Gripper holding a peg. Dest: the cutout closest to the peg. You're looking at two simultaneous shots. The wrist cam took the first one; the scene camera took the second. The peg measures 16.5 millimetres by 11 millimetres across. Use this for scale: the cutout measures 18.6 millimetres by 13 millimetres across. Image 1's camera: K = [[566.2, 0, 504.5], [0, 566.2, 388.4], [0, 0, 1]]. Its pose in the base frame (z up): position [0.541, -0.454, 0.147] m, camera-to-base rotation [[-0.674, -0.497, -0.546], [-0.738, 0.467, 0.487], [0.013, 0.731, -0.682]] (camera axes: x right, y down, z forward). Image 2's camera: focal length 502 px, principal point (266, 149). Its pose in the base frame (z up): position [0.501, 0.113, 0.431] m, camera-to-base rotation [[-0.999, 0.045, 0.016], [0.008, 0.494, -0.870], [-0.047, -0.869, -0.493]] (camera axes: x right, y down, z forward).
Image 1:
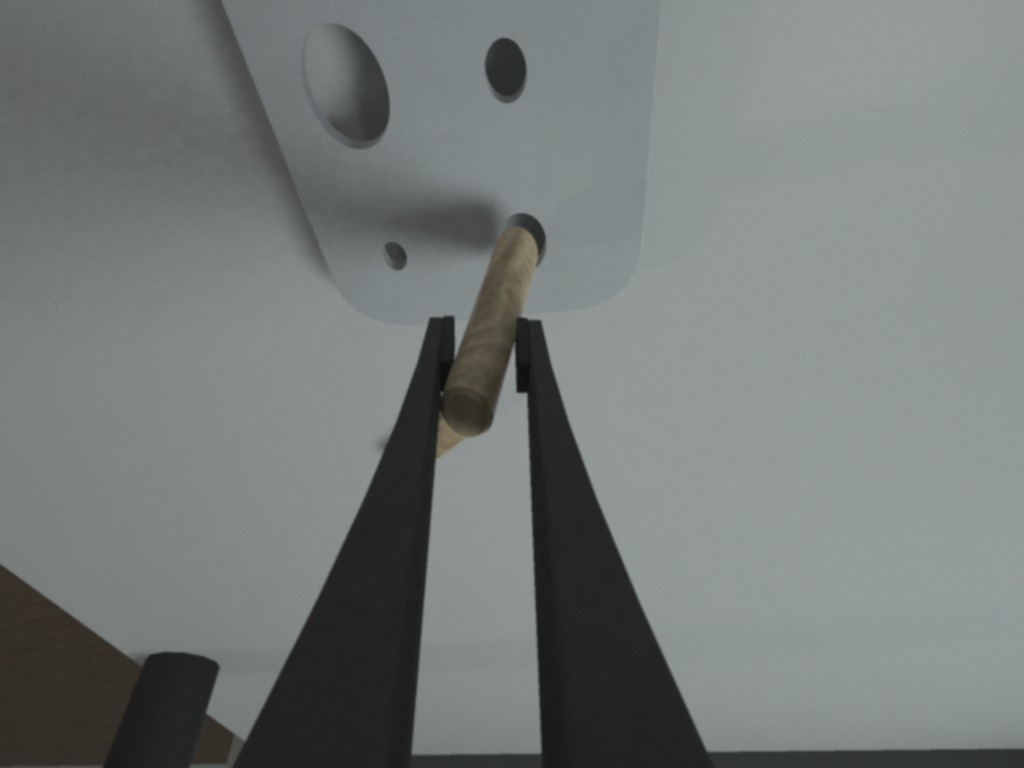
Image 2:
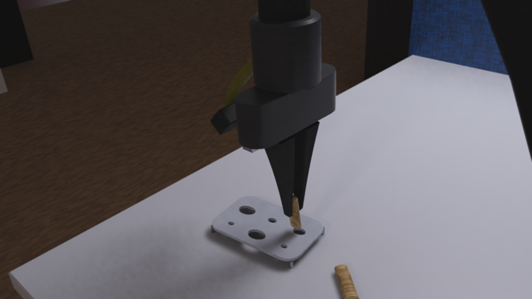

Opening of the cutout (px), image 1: (522, 243)
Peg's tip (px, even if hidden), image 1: (516, 251)
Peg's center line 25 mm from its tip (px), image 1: (495, 319)
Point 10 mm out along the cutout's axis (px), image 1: (523, 265)
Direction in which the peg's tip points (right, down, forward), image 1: [0.21, -0.77, 0.61]
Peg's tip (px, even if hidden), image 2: (295, 225)
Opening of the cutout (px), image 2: (299, 231)
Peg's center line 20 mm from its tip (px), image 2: (294, 215)
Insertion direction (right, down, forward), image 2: [0.05, 0.87, 0.49]
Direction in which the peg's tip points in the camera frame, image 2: [0.13, 0.73, 0.66]
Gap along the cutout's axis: 9.2 mm
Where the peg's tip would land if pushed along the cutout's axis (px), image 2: (296, 230)
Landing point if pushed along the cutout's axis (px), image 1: (515, 231)
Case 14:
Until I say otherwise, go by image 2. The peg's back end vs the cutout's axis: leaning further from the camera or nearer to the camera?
Nearer
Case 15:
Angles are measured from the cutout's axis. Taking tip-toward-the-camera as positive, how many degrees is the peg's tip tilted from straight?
-13 degrees
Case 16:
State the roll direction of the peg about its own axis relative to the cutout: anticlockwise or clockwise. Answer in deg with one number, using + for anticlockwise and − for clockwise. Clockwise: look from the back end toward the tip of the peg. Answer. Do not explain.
-8
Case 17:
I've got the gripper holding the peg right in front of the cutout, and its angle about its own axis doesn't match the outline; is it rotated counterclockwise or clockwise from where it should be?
It's rotated 8° clockwise from where it should be.
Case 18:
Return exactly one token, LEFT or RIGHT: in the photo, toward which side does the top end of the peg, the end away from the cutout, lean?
LEFT
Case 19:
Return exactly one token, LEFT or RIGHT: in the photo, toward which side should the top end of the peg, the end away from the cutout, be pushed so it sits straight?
RIGHT
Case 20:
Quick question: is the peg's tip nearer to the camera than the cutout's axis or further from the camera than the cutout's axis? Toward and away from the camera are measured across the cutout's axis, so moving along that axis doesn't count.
Further
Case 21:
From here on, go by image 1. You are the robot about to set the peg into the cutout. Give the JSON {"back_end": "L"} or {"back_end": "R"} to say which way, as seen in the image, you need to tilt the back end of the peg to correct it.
{"back_end": "R"}
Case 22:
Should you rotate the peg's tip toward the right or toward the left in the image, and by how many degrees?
Toward the left, 13°
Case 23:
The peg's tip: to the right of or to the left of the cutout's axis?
Left
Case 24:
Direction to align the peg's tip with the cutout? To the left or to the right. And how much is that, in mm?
1.6 mm right
